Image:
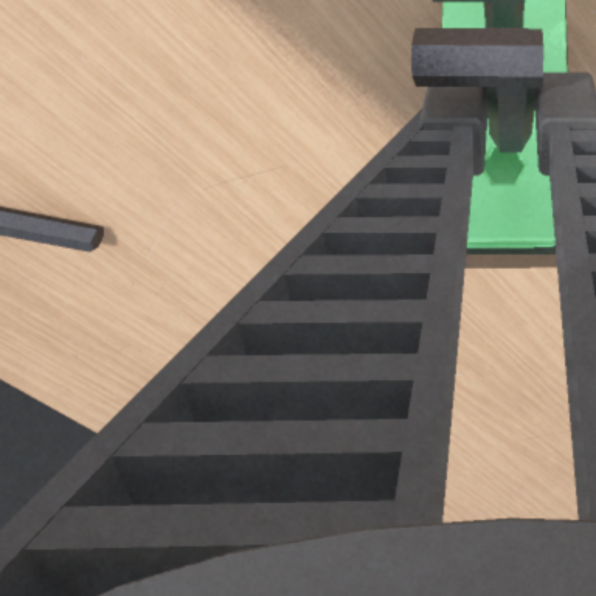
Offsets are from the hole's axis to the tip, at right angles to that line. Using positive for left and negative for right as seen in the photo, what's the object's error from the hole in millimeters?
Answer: -1.6 mm

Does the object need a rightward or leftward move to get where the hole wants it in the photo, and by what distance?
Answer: Leftward, 1.6 mm

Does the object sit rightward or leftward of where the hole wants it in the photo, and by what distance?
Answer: Rightward, 1.6 mm

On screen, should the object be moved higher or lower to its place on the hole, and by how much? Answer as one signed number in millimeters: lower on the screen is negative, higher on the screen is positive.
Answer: -2.8 mm

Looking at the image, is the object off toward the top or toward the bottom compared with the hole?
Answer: It's off toward the top of the image.

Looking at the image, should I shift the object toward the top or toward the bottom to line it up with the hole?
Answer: Shift it toward the bottom of the image.
